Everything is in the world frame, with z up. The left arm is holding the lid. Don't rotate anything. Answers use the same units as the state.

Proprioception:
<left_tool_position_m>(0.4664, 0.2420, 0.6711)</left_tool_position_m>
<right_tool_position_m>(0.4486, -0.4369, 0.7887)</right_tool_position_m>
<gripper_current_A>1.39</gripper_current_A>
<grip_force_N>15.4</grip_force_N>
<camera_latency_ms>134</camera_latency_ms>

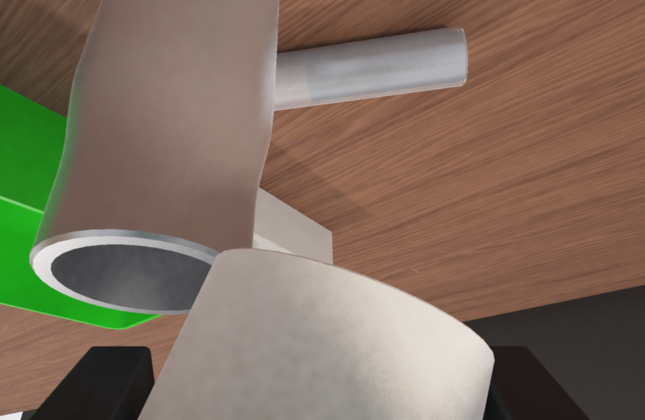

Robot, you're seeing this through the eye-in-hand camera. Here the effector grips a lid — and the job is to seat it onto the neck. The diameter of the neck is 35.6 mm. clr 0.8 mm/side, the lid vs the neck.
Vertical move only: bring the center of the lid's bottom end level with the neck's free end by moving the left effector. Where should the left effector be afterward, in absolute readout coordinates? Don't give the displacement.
(0.4664, 0.2420, 0.6633)
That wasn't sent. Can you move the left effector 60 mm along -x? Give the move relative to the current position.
(-0.0600, 0.0000, 0.0000)
